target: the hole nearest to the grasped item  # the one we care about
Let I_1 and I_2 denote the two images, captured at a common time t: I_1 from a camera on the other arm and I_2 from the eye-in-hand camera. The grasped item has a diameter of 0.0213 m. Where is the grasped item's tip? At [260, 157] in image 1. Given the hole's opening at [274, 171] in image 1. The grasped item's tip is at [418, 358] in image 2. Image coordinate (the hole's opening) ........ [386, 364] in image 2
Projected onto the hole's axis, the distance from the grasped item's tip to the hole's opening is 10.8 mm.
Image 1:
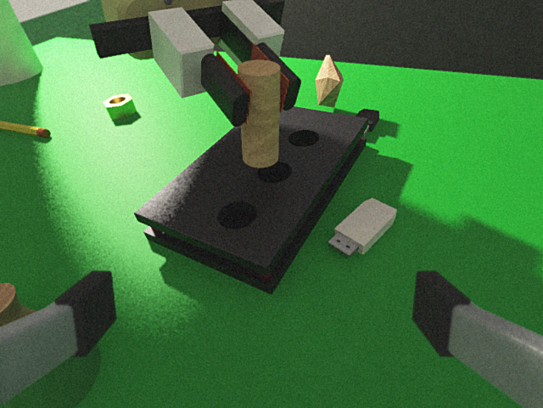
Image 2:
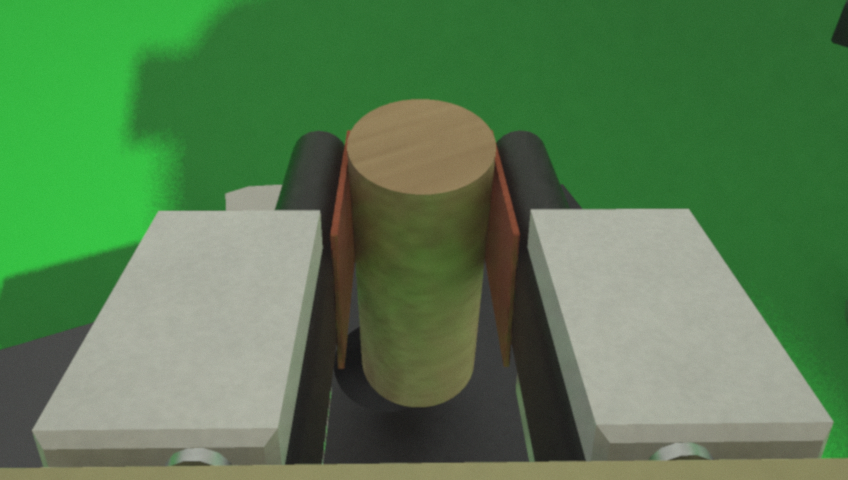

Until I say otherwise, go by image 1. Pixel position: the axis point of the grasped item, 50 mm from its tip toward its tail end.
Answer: [258, 73]
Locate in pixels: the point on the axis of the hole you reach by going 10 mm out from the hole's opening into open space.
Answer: [272, 158]
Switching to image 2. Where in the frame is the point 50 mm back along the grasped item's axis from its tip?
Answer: [421, 158]
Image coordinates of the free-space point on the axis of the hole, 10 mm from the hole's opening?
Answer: [390, 337]
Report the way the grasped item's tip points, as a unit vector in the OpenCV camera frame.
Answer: [-0.01, 0.69, 0.72]
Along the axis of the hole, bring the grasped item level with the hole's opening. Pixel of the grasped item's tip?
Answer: [412, 387]
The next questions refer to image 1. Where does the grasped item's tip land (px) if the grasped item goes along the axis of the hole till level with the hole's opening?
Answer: [262, 171]
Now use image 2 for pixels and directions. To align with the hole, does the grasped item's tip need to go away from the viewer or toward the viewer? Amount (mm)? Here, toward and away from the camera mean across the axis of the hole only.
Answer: Away, 4.3 mm
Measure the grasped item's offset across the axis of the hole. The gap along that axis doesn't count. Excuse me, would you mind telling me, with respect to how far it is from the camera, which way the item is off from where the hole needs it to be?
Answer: Too near the camera
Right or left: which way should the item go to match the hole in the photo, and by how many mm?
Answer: Left, 6.0 mm
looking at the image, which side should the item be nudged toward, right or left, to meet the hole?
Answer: left
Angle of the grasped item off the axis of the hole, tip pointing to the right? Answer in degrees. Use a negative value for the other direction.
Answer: 6
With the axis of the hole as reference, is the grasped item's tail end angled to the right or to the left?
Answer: Left
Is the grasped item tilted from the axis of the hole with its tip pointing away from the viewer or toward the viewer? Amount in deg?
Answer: Toward, 2°
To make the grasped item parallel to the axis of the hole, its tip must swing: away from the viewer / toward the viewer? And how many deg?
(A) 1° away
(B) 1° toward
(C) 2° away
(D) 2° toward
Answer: C
